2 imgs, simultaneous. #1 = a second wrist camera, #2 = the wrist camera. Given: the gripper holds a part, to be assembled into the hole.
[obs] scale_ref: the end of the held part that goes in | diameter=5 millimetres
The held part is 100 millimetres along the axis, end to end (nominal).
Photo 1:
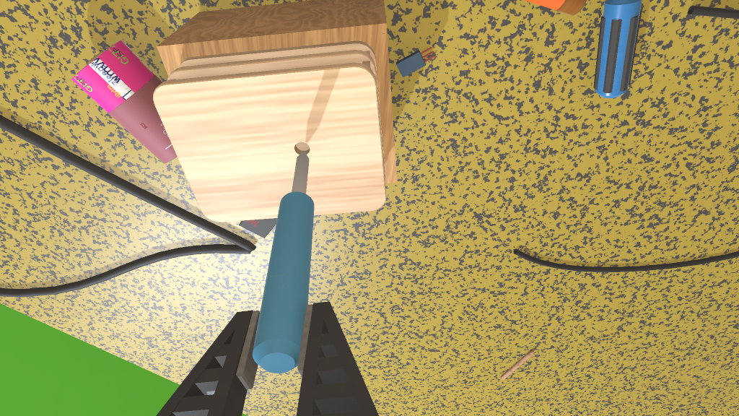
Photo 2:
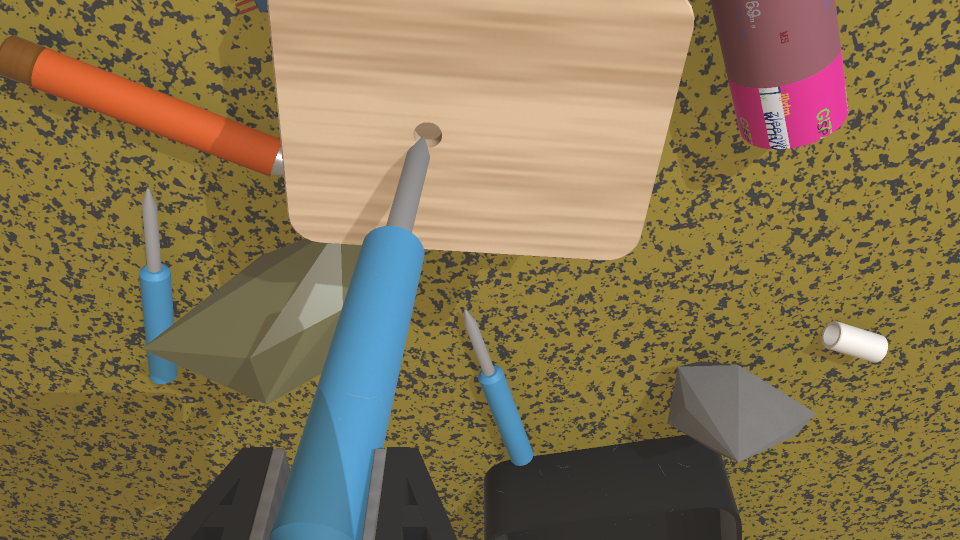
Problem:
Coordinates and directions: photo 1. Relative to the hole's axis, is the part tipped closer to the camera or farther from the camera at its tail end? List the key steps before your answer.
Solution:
If it were straight, the part would be seen about 32° from end-on
It's seen about 28° from end-on
Its tail end leans 32 - 28 = 4° closer to the camera, so its tip points farther from the camera
Final answer: Closer

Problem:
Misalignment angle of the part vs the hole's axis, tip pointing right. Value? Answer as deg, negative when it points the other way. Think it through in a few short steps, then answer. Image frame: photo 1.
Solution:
Tip at [303, 151]
50 mm back along its center line: [294, 224]
If it were straight, that would be at [284, 231]
The difference has a component of 8.0 px right
At about 3.19 px/mm, that's 8.0 / 3.19 = 2.5 mm
Its tail end leans asin(2.5 / 50) = 3° that way, so its tip points left
Final answer: -3

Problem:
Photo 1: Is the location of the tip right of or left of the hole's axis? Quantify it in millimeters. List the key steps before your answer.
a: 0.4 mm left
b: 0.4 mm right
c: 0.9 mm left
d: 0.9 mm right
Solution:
Tip at [303, 151], hole at [302, 148]
Gap along the axis ≈ 1.8 mm
Pushed straight in, it lands at [304, 149]
Its miss has a component of 2.3 px right
Scale that way ≈ 2.44 px/mm
Offset = 2.3 / 2.44 = 0.9 mm
Final answer: d

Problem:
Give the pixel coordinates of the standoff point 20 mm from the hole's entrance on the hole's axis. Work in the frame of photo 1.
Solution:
[295, 175]

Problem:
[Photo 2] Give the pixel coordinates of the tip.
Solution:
[423, 137]

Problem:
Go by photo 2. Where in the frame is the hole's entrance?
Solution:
[427, 135]

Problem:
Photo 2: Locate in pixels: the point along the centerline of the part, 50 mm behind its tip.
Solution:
[383, 289]

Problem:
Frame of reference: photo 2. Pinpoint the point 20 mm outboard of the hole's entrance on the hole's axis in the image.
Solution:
[422, 182]

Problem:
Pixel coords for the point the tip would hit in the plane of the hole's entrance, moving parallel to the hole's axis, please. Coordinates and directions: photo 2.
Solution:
[423, 133]

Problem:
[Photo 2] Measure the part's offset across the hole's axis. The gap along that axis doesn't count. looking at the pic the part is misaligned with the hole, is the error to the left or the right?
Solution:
to the left

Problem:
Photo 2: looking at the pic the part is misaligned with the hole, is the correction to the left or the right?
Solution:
to the right
